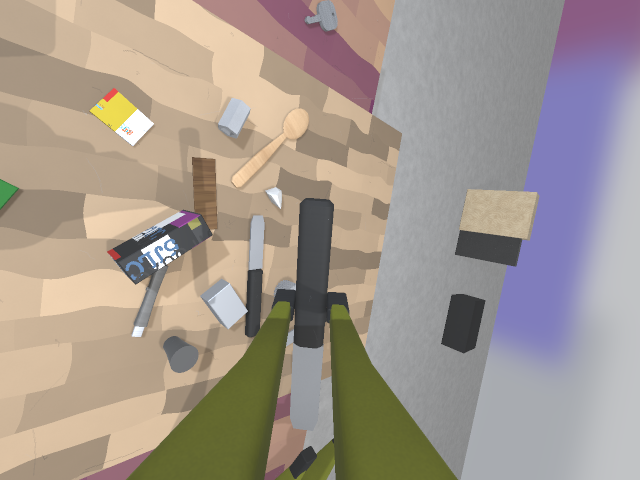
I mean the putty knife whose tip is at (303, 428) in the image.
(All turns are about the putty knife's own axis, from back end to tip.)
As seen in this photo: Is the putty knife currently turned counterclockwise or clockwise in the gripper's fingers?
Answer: Clockwise

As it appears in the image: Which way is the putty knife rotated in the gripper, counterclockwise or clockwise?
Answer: Clockwise

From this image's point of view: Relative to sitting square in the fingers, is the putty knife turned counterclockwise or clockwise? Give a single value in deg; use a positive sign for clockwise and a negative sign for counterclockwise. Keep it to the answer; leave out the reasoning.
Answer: 5
